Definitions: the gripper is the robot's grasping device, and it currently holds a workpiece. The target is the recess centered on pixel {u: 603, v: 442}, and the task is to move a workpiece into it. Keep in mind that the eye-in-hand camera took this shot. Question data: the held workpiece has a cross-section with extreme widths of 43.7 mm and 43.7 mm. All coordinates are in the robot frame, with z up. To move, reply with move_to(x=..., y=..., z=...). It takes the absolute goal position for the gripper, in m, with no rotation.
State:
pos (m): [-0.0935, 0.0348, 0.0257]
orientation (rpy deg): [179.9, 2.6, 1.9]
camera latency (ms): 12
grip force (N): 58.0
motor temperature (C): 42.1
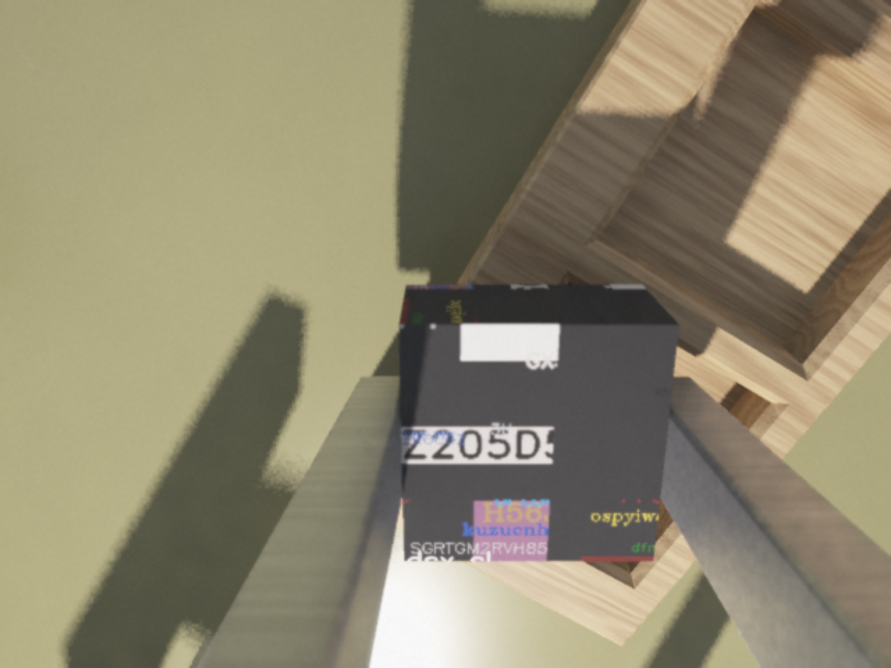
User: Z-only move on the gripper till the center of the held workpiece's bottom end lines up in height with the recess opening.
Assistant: move_to(x=-0.0935, y=0.0348, z=0.0228)
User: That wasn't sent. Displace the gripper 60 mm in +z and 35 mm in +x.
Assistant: move_to(x=-0.0585, y=0.0348, z=0.0857)
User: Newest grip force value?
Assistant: 58.0 N
